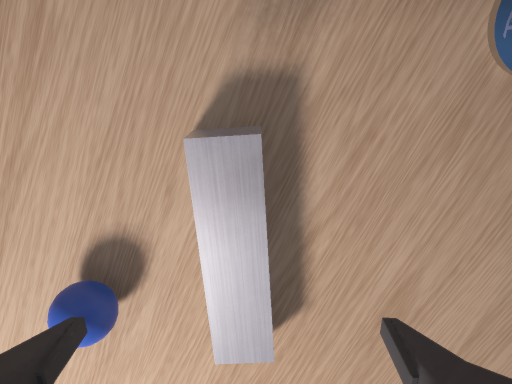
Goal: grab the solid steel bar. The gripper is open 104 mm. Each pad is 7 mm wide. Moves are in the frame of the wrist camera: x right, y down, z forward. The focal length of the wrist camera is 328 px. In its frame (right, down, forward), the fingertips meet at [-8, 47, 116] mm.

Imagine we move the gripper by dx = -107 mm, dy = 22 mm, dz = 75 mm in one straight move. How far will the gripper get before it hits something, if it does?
All the way

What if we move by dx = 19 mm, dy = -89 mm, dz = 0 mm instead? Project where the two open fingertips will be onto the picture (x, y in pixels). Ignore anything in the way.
[138, 75] and [433, 72]

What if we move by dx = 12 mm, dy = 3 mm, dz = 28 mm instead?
[147, 305] and [384, 305]

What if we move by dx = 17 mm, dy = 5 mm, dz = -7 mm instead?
[127, 346] and [440, 348]
